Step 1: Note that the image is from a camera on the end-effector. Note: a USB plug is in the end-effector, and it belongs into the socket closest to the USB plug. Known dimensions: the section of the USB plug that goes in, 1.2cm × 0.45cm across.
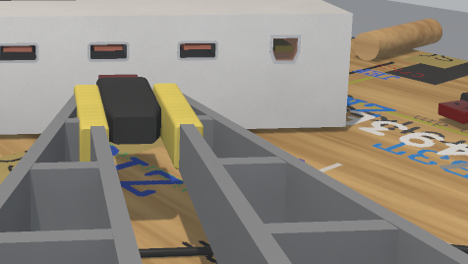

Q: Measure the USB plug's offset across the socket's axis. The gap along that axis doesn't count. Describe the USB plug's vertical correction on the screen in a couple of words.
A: Move it up
